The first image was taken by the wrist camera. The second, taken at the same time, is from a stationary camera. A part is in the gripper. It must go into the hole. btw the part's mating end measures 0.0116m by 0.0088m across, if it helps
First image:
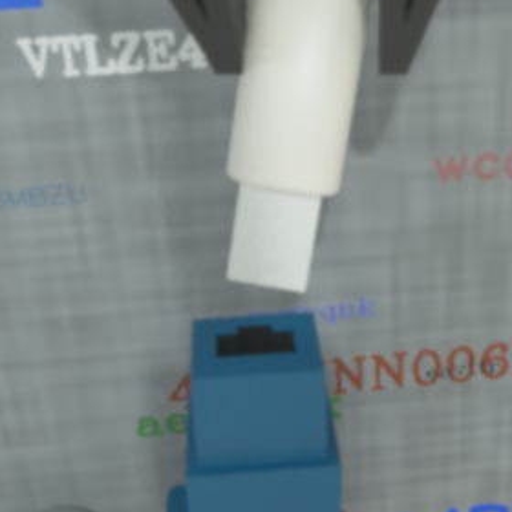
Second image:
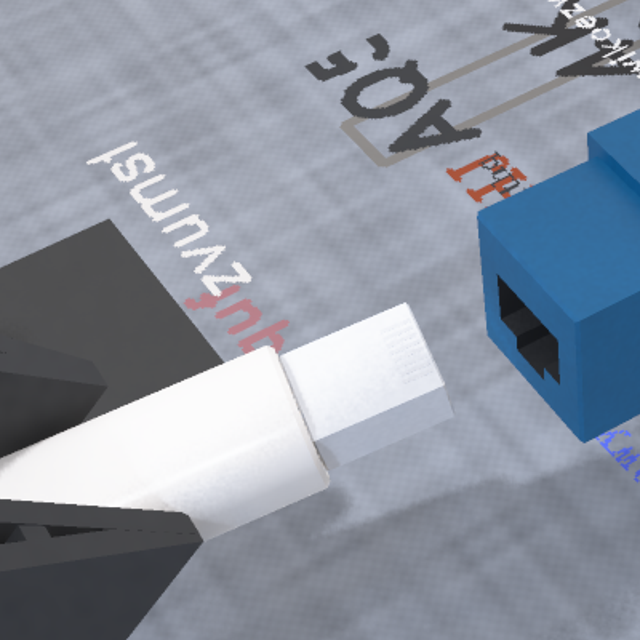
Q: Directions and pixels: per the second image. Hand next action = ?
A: Swing the part's back end 3° toward the bottom of the picture and 15° to the near side, pivoting on its leading end. Twist it 8° counterclockwise, as seen from its back end. Shift the part 1.8 mm toward the bottom of the picture and 1.5 mm to the near side. Then guide it straight in.
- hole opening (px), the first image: (255, 343)
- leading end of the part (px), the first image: (267, 280)
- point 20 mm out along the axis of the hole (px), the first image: (248, 225)
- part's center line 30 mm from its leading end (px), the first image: (298, 79)
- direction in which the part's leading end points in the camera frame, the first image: [-0.18, 0.93, 0.31]
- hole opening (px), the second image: (528, 329)
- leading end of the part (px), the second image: (431, 358)
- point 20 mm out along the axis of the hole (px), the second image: (367, 408)
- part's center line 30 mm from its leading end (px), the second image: (170, 471)
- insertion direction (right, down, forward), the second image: [0.83, -0.41, 0.37]
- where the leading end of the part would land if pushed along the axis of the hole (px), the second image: (516, 316)
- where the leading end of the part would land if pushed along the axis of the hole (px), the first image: (270, 342)
